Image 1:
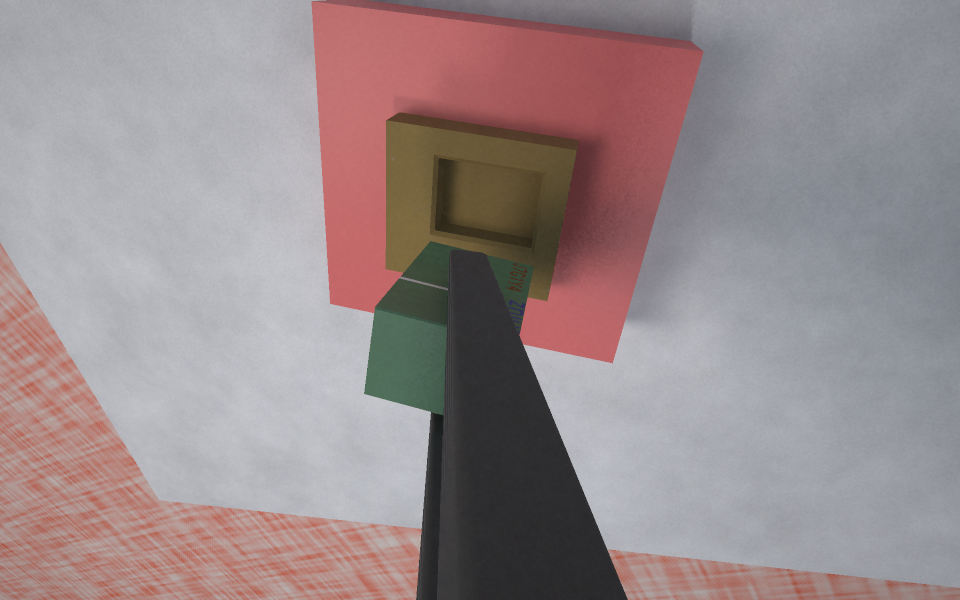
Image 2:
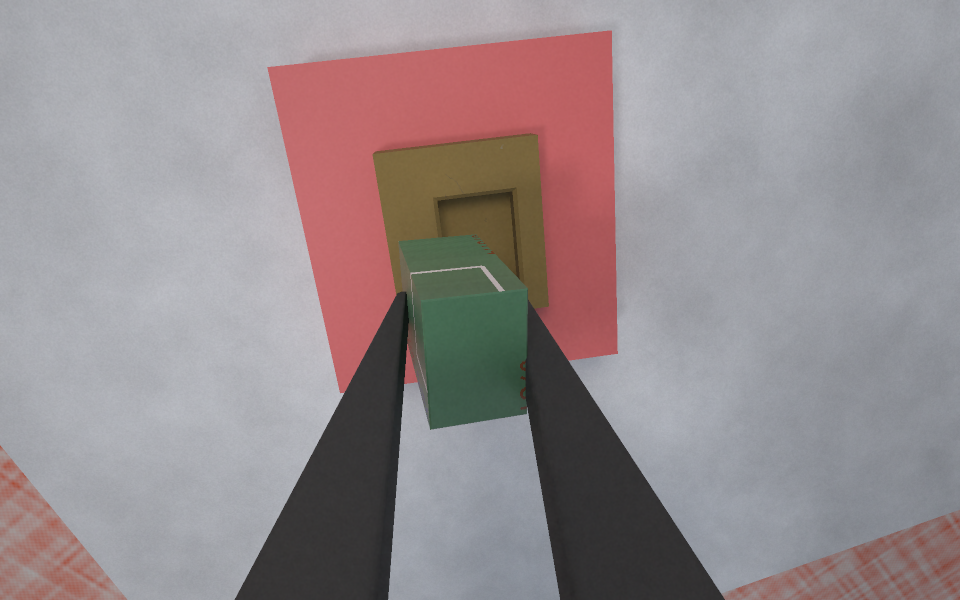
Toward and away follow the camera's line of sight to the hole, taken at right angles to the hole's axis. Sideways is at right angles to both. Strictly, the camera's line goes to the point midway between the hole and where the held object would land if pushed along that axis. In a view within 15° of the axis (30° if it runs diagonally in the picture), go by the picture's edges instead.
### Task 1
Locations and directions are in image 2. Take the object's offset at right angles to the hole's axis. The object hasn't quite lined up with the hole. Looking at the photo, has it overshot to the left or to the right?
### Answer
It has overshot to the left.
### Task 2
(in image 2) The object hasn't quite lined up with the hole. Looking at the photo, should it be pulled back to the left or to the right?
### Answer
It should be pulled back to the right.
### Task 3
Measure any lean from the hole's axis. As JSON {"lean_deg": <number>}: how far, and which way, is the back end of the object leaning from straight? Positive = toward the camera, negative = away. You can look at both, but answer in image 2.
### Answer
{"lean_deg": -3}
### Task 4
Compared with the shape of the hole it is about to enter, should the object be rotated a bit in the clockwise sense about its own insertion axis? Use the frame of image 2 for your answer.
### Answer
No
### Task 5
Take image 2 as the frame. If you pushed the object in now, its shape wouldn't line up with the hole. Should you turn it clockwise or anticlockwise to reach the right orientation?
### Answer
Turn it anticlockwise.
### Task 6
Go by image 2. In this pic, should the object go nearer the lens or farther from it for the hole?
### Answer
Nearer
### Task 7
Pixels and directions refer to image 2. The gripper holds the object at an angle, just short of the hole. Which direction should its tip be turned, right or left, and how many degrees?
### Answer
Right, 7 degrees
